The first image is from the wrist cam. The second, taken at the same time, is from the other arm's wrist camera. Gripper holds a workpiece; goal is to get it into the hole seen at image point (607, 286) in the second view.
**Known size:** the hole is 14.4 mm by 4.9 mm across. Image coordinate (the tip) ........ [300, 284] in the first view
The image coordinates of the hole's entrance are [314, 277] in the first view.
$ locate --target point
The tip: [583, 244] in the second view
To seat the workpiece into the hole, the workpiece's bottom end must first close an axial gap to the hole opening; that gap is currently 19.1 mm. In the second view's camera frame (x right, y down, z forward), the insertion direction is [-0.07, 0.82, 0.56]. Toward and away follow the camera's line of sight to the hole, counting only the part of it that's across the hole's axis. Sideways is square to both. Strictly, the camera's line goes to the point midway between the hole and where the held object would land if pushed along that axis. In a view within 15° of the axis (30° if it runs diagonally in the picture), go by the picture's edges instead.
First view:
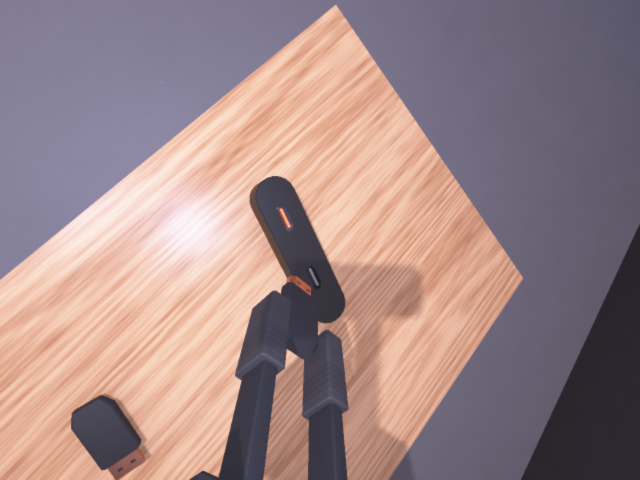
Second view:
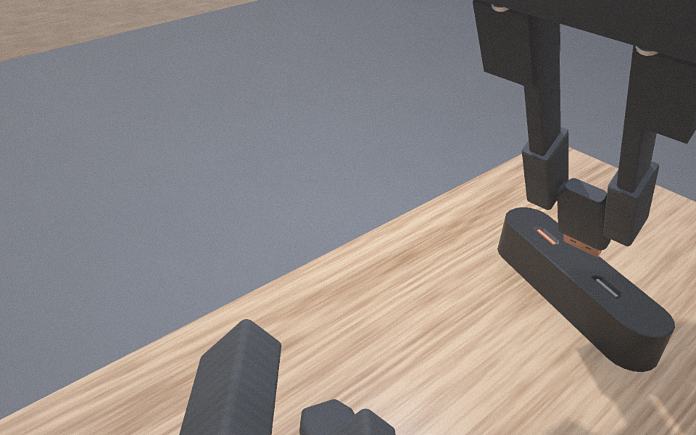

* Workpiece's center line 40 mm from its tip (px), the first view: [296, 346]

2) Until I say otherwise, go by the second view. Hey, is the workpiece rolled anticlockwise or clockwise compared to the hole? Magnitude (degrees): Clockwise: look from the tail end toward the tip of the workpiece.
Anticlockwise, 24 degrees

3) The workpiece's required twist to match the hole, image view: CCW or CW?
CW
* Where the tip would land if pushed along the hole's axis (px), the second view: [570, 283]

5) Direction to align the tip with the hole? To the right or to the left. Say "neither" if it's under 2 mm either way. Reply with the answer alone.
Right

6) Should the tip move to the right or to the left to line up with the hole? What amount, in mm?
Right, 13 mm

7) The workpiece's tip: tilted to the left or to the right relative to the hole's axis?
Right

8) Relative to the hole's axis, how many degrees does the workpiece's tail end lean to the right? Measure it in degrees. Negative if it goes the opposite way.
-6

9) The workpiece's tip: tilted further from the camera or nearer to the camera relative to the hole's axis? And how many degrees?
Further, 32 degrees
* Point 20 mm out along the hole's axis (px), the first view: [328, 282]
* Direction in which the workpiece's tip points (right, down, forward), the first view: [-0.02, -0.46, 0.89]
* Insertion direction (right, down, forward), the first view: [-0.39, -0.04, 0.92]
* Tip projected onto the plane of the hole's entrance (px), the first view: [289, 278]
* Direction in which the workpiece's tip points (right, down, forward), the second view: [0.29, 0.47, 0.83]
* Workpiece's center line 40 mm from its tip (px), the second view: [585, 191]
